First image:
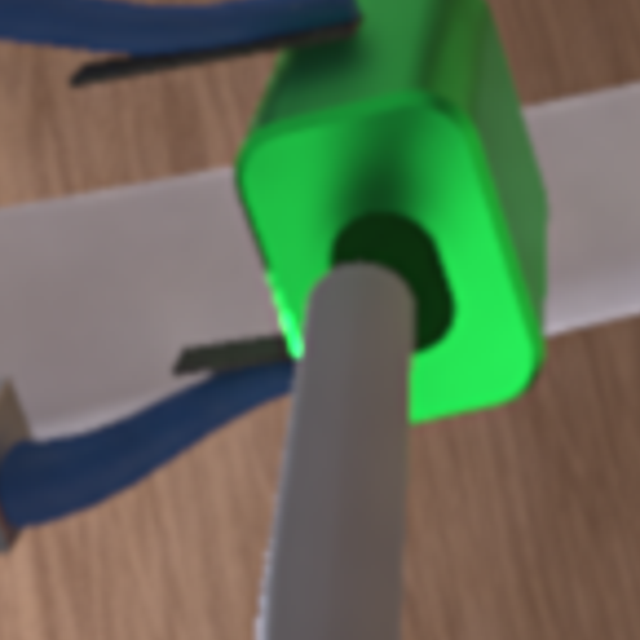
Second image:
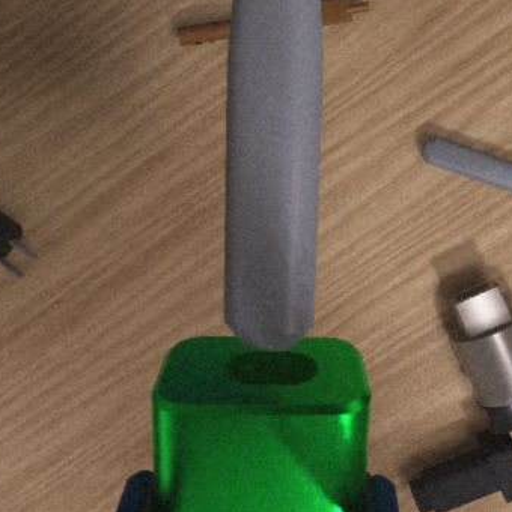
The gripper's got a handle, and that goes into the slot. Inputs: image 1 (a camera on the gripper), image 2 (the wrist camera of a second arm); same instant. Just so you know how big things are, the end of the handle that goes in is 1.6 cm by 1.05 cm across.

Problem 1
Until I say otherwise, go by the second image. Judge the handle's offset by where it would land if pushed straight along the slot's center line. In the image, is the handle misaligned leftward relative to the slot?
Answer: Yes
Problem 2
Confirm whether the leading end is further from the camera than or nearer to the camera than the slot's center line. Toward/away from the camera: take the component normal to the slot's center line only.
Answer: nearer
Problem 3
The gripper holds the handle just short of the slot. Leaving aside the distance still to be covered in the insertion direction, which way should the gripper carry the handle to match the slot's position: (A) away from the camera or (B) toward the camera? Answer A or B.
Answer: A
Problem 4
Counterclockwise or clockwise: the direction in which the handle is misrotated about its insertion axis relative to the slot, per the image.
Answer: clockwise
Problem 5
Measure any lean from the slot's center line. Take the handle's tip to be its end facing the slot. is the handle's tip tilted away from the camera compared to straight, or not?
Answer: no
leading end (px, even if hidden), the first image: (360, 316)
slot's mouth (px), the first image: (393, 284)
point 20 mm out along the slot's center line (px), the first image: (372, 390)
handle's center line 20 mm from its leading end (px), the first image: (350, 426)
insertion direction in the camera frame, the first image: [0.03, -0.35, 0.94]
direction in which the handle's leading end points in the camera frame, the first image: [-0.04, -0.34, 0.94]
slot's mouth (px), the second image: (271, 367)
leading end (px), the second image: (268, 342)
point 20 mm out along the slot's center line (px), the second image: (273, 263)
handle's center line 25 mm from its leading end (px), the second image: (271, 202)
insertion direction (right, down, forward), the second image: [-0.03, 0.97, 0.22]
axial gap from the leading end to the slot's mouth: 6.4 mm
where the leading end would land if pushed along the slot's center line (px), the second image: (267, 375)
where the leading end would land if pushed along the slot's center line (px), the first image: (367, 285)
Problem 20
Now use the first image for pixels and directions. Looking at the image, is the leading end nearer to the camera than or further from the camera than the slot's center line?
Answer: further
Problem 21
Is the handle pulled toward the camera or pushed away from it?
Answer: pushed
